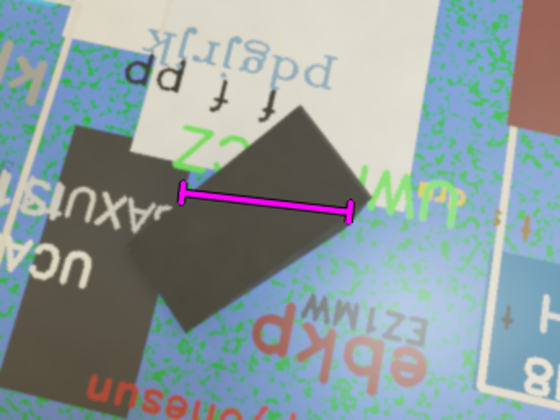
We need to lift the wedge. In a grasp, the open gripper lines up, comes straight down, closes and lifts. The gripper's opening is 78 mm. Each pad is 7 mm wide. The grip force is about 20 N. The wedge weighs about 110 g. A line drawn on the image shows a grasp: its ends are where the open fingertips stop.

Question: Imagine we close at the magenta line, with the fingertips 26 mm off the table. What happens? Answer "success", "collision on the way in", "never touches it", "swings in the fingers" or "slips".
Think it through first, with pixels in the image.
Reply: Open fingertips: [182, 192] and [349, 212]
Way in: a finger hits the wedge at [363, 192].
Answer: collision on the way in
